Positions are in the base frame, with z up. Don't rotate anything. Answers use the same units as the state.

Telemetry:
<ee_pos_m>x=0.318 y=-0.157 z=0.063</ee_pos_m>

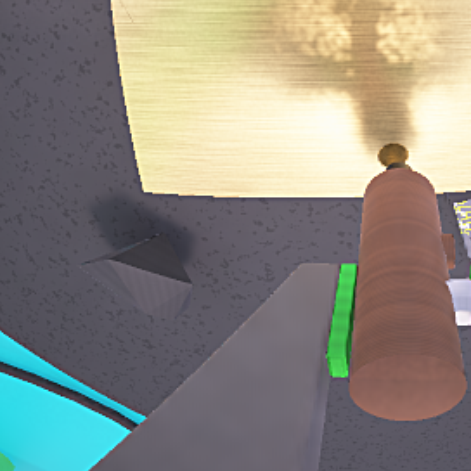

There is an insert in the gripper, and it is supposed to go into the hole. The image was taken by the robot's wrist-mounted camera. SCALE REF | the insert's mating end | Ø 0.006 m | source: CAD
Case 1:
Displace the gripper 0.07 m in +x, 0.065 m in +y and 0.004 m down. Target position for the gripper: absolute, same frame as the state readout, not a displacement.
x=0.388 y=-0.092 z=0.059
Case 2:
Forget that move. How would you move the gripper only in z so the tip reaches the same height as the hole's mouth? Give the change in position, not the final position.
x=0.000 y=0.000 z=-0.005
